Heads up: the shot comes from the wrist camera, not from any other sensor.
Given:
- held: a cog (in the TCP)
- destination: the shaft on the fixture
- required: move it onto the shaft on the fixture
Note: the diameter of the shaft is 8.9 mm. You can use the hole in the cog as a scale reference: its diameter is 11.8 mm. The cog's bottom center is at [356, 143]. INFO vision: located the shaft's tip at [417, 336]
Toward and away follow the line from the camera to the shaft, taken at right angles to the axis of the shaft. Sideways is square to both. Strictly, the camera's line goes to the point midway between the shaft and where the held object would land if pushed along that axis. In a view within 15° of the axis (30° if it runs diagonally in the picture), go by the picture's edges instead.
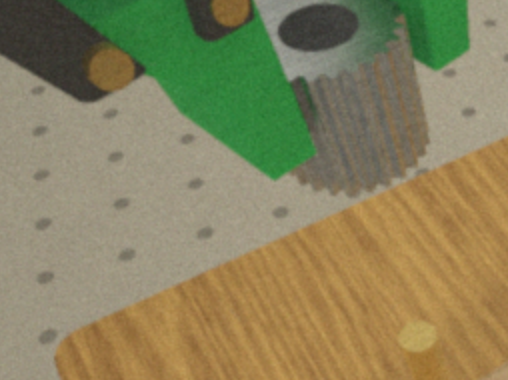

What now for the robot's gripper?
It's lined up and straight, so guide it straight on.
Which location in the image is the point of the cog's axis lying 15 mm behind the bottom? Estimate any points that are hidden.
[331, 66]
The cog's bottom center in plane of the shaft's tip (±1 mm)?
no
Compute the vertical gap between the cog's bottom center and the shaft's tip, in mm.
56 mm
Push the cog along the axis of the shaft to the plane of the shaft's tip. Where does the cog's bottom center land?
[419, 332]
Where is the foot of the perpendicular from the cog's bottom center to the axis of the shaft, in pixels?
[353, 148]
